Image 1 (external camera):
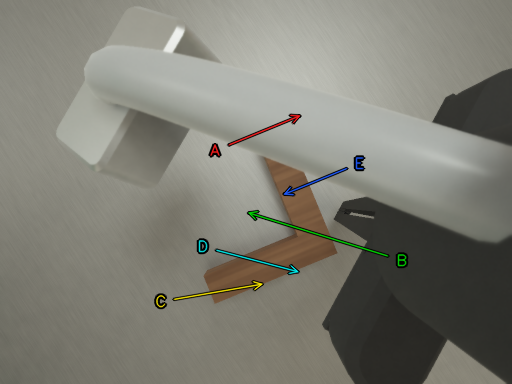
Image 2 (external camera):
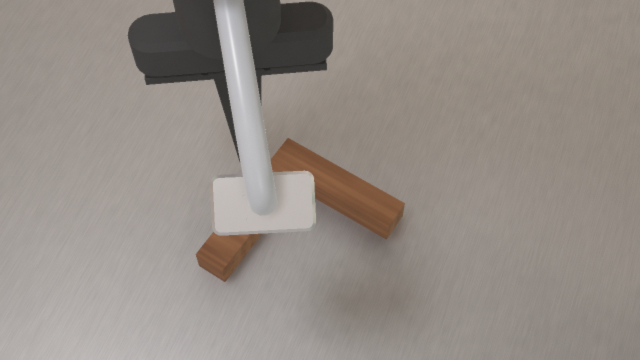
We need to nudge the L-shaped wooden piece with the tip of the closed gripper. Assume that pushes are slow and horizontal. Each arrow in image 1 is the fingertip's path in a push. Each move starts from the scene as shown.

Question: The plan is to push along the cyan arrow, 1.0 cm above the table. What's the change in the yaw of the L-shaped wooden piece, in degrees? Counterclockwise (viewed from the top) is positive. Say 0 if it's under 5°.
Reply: 34

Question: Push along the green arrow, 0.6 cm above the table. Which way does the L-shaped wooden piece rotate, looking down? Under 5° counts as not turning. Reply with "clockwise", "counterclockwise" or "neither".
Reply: clockwise

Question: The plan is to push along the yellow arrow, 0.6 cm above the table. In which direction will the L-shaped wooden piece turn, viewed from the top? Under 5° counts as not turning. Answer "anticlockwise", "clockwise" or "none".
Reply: anticlockwise

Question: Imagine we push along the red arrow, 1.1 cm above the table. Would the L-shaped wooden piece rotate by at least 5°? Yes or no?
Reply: Yes
